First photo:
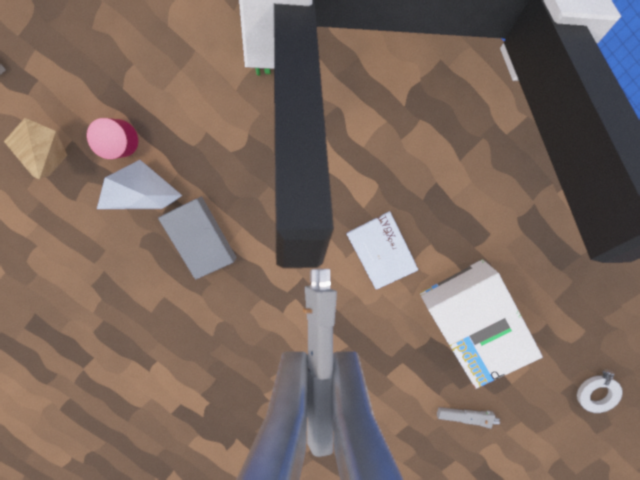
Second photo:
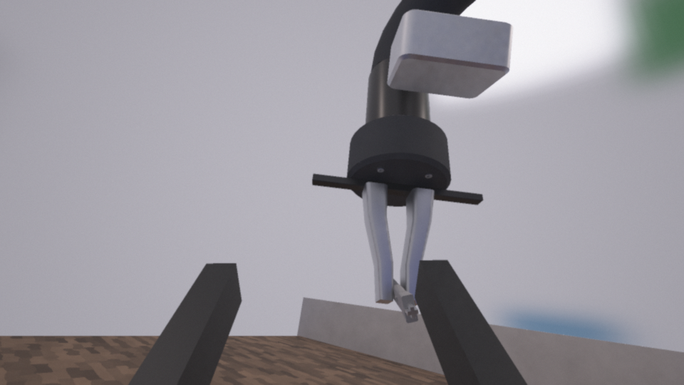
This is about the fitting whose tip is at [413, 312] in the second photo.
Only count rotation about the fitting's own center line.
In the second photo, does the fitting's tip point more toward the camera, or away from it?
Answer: toward

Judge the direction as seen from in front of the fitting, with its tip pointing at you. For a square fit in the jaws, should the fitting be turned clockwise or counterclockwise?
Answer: clockwise

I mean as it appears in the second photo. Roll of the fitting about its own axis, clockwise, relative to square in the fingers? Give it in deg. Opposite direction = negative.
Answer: -18

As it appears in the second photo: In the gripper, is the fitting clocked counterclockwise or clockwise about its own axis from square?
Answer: counterclockwise

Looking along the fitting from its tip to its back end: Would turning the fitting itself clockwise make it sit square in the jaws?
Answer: yes
